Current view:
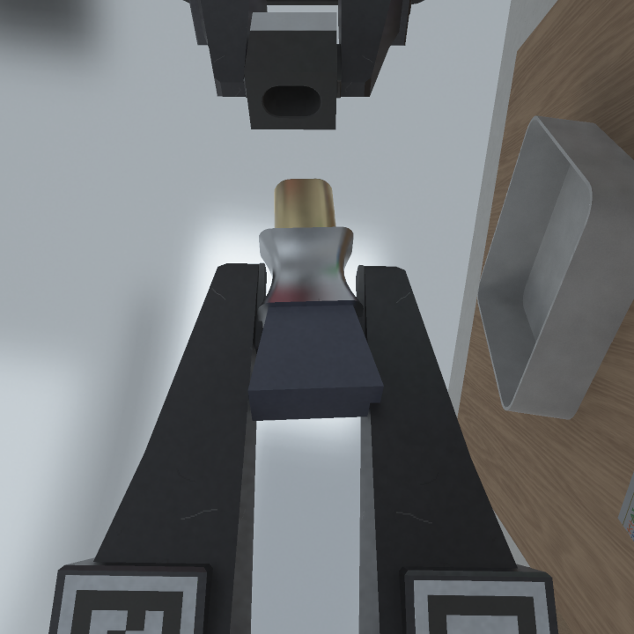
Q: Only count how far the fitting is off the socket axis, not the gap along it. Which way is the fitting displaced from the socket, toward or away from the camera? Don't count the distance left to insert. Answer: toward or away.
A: toward
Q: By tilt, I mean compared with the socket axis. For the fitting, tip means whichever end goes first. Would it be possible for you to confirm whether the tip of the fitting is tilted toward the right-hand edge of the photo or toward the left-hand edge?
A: It is tilted toward the left-hand edge.
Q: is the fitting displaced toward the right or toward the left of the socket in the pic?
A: toward the right
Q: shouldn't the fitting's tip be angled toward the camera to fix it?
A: yes
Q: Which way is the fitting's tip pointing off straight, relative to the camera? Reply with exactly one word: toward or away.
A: away
